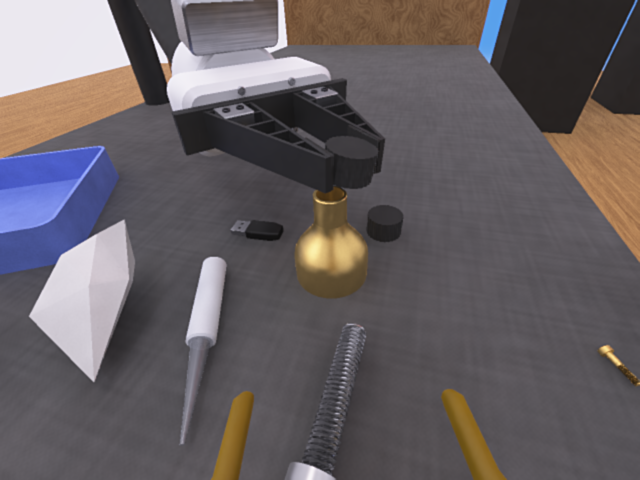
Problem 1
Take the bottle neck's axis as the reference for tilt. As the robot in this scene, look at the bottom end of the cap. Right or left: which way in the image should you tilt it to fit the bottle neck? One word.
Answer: right
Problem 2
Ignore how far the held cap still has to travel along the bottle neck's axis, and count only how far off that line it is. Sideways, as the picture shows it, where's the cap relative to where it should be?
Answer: Too far right
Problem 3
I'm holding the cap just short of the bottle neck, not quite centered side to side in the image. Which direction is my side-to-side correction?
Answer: Leftward.
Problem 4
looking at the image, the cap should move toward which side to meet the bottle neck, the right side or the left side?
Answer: the left side
